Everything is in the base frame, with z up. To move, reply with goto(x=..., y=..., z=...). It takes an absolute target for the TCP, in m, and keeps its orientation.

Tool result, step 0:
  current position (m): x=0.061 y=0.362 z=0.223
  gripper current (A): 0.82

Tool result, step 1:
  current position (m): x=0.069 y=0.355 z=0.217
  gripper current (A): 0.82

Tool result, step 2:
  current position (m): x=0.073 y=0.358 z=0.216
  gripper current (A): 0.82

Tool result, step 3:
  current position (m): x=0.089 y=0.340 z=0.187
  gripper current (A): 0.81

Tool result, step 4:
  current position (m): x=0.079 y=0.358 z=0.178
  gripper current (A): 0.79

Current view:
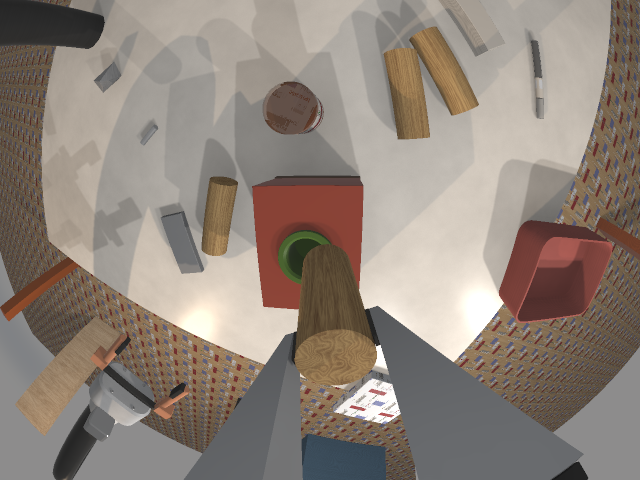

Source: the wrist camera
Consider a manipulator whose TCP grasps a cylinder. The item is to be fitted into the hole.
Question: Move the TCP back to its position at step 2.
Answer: goto(x=0.073, y=0.358, z=0.216)
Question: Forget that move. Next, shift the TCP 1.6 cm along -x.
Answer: goto(x=0.063, y=0.358, z=0.178)
